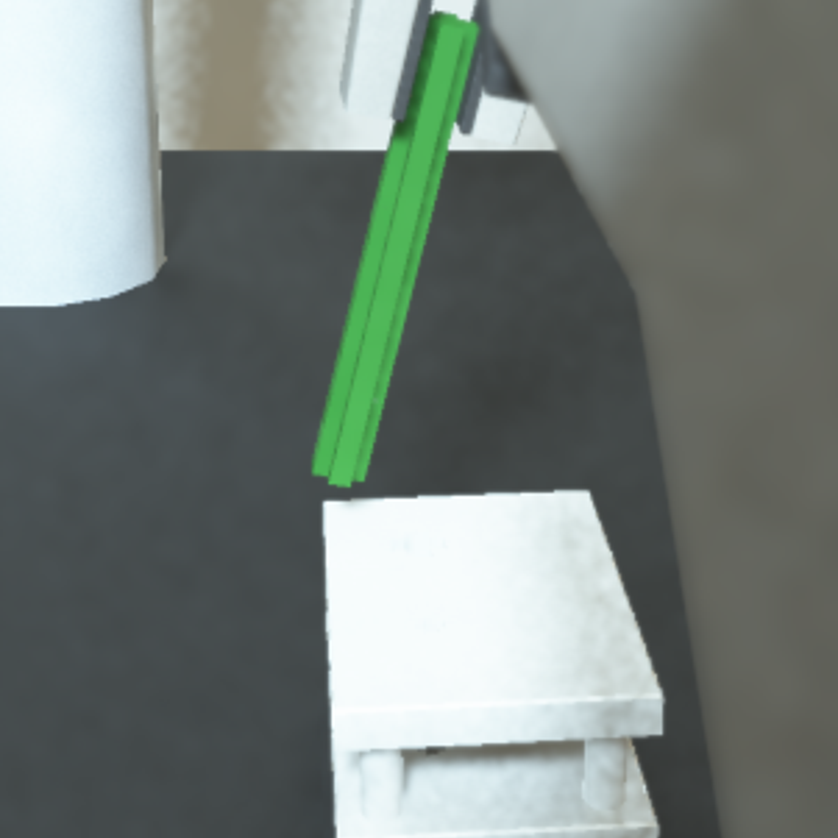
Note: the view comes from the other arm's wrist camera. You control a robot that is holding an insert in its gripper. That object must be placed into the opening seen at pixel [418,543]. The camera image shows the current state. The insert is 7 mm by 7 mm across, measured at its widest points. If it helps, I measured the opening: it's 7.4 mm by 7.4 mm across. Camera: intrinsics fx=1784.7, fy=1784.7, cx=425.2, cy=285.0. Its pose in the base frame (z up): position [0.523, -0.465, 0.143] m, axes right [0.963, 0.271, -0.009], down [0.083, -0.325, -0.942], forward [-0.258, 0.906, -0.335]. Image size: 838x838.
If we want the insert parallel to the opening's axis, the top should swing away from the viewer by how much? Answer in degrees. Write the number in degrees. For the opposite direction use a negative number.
2
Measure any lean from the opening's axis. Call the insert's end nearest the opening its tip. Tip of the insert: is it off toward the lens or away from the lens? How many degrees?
Away from the lens, 2°
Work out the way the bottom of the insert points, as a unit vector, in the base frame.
[-0.24, -0.04, -0.97]
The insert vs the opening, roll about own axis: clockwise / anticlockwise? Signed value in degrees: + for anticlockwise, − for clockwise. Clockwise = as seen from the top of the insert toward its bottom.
3
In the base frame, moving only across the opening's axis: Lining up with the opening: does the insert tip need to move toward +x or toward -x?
+x
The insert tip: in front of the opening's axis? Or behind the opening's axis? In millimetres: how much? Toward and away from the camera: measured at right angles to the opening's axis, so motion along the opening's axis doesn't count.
5.2 mm behind
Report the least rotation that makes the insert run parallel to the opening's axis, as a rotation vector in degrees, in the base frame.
[2, -14, 0]
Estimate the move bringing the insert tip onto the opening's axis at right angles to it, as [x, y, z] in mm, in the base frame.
[11.7, -1.7, 0.0]
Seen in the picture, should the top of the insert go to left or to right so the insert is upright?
left
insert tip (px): (337, 472)
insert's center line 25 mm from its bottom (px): (378, 306)
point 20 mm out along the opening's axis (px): (416, 407)
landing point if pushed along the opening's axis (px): (339, 527)
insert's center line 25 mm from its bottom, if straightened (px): (332, 299)
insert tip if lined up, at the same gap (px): (417, 487)
